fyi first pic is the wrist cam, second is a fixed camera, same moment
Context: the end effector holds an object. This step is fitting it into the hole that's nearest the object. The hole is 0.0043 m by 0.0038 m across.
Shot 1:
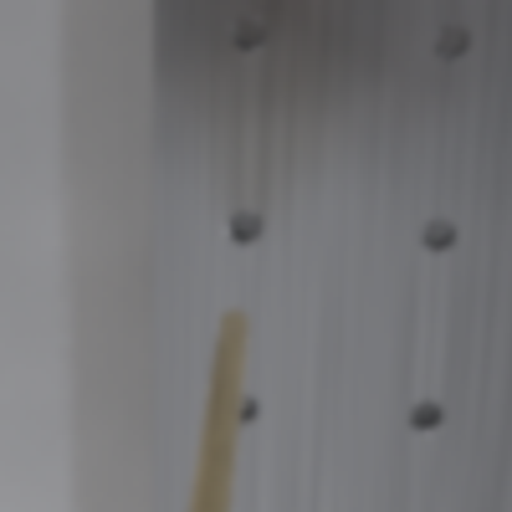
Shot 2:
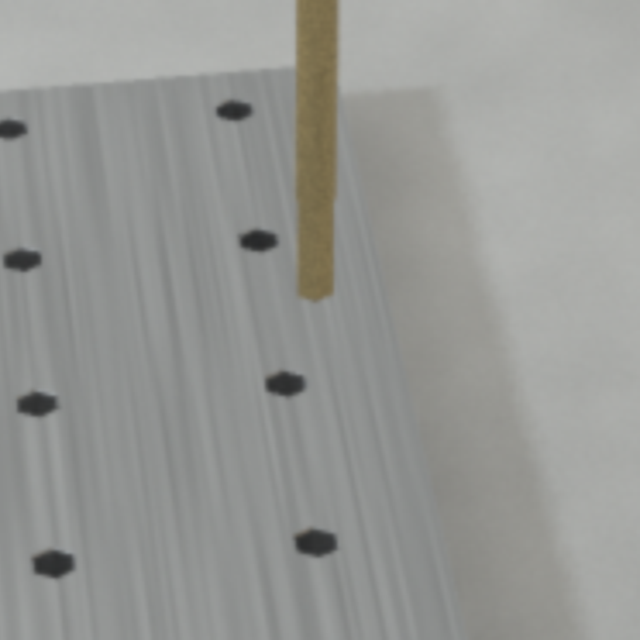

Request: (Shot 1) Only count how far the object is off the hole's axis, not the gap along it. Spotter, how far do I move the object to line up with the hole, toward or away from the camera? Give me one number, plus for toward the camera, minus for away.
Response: +4 mm
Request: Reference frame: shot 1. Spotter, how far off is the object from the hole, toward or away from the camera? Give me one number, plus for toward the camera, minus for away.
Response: -4 mm
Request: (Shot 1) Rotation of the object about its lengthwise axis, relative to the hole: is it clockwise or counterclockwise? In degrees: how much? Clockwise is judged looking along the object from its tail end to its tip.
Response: Can't tell exactly from this view: probably between 10 degrees clockwise and 24 degrees counterclockwise. A closer look or another angle would help.
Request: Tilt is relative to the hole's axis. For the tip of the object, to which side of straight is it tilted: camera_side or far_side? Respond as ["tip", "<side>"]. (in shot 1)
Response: ["tip", "far_side"]
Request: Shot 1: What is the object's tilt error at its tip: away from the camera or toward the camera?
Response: The tip is off by 2° away from the camera.
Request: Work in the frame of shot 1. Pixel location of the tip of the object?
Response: [234, 323]
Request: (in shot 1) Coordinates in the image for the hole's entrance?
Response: [245, 227]
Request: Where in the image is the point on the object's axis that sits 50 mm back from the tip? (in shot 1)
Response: [211, 498]
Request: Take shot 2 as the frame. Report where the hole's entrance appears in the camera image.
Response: [316, 541]
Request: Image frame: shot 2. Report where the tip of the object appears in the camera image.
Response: [314, 291]
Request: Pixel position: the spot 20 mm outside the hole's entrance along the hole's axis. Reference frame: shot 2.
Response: [318, 361]
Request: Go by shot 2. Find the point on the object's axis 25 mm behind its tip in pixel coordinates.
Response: [316, 43]
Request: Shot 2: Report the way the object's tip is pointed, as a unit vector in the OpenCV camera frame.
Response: [0.07, 0.67, 0.74]
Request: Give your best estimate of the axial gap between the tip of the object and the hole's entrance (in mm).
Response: 24 mm
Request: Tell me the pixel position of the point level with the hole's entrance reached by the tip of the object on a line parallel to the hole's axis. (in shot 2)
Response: [312, 513]
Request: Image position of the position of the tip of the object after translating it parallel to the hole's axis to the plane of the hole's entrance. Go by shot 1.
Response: [243, 260]
